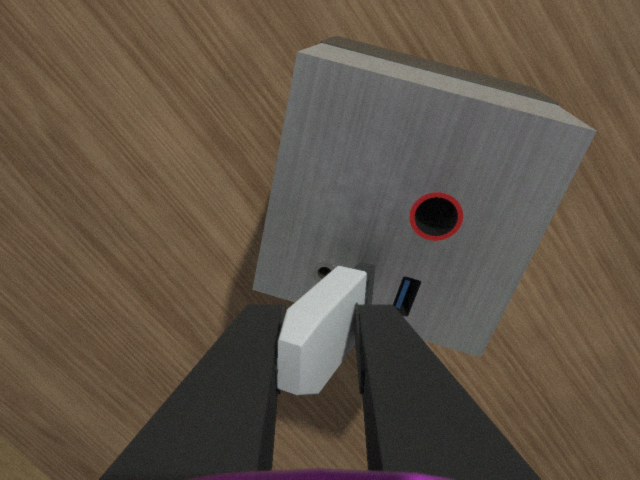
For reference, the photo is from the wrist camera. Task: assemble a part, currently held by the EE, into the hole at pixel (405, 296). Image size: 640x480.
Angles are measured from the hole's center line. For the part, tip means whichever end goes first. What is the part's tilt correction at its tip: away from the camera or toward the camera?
The tip needs 7° toward the camera.

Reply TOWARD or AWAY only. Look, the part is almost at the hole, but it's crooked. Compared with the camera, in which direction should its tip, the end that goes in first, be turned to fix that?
TOWARD

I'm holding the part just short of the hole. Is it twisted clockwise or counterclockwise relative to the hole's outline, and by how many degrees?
Counterclockwise, 12 degrees.

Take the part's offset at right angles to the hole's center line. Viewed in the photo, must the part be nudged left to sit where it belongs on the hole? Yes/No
No

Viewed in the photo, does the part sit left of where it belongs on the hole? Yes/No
Yes

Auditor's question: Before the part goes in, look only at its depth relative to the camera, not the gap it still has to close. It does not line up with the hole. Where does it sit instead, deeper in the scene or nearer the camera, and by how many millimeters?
Nearer the camera, 5.7 mm

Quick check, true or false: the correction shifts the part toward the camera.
False

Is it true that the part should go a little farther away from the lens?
Yes

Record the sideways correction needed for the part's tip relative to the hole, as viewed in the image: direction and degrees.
Left, 15°
